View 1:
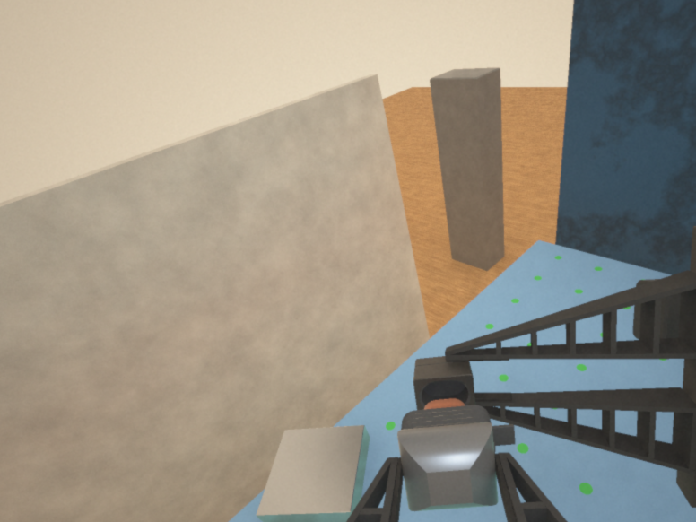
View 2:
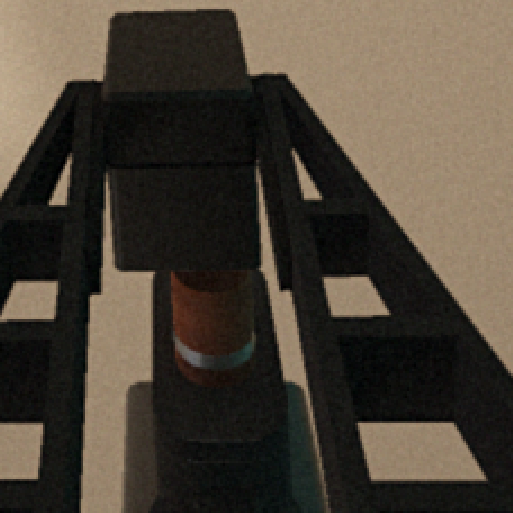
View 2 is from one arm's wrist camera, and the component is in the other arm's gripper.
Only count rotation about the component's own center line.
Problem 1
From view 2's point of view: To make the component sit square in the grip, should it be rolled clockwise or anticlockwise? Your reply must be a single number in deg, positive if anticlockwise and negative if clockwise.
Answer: 3
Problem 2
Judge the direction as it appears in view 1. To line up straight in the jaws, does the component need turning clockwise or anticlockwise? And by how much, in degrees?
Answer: Clockwise, 3°
